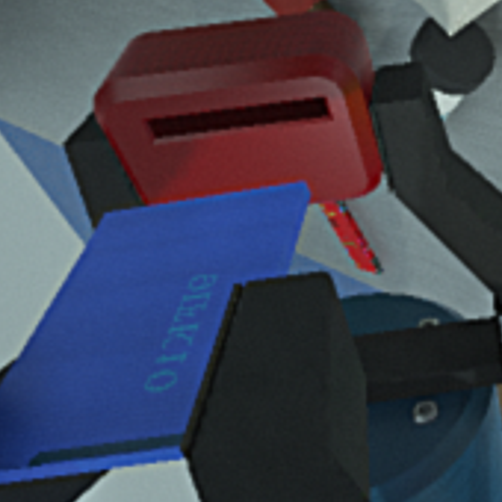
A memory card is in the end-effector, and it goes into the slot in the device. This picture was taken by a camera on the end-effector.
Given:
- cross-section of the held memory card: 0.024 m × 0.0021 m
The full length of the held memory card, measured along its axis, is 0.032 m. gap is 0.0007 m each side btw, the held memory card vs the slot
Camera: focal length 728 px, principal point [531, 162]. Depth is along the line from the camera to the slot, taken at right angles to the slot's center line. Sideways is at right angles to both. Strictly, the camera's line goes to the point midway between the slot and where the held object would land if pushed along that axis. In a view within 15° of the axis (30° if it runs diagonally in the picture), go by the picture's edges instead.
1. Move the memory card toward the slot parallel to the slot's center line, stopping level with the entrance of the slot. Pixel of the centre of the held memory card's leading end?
[247, 92]
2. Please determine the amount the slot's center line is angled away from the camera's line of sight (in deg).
37
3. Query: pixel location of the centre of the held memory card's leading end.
[208, 202]
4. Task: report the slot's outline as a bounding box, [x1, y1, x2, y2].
[145, 98, 329, 141]
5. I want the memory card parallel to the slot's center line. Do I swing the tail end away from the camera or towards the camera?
towards
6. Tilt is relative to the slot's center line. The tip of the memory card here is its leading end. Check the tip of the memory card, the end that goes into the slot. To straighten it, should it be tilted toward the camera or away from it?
Away from it
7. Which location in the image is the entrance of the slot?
[238, 120]
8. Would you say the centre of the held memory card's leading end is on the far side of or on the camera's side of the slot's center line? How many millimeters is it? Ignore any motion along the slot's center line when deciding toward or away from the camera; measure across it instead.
5.1 mm to the camera's side
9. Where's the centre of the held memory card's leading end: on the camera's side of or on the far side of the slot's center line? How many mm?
5.1 mm to the camera's side
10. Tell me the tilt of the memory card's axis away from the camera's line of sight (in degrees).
46
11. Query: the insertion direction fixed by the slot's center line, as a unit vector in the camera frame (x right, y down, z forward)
[-0.11, -0.62, 0.78]
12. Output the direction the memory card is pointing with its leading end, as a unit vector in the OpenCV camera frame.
[-0.04, -0.63, 0.78]
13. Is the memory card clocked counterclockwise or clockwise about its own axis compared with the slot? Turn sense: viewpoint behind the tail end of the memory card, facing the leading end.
counterclockwise
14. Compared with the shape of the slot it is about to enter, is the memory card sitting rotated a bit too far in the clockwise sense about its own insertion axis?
No
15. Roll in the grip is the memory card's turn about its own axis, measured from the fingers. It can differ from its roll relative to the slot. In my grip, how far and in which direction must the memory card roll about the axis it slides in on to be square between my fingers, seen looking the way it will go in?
5° clockwise
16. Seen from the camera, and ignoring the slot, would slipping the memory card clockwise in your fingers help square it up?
Yes
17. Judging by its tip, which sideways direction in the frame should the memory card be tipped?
Left
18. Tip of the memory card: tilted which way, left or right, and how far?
3° to the right
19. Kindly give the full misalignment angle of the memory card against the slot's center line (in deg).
4
